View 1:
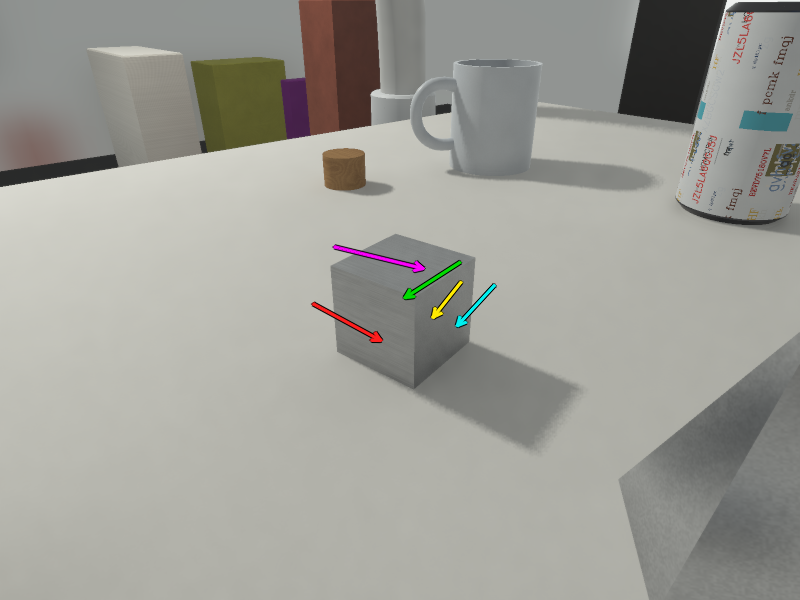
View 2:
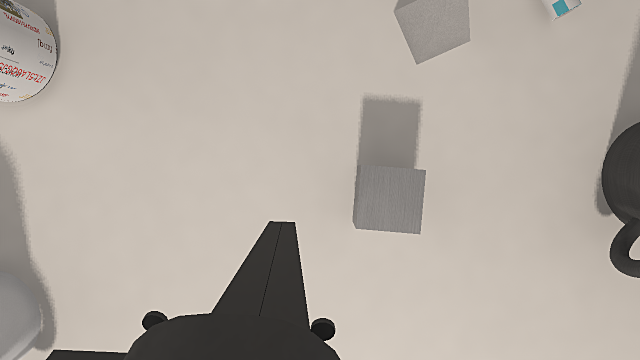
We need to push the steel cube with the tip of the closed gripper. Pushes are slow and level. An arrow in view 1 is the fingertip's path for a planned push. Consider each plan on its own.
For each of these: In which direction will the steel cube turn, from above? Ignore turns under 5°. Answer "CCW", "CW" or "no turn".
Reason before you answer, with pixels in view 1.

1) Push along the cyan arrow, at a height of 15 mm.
Center of mass: (404, 306)
Path: (494, 285) to (457, 325)
Looking along the push, its line passes 21 mm left of the center of mass.
Pushing on the left turns it clockwise.
Answer: CW

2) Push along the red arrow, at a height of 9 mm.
Center of mass: (404, 306)
Path: (313, 304) to (380, 340)
Looking along the push, its line passes 13 mm right of the center of mass.
Pushing on the right turns it counterclockwise.
Answer: CCW
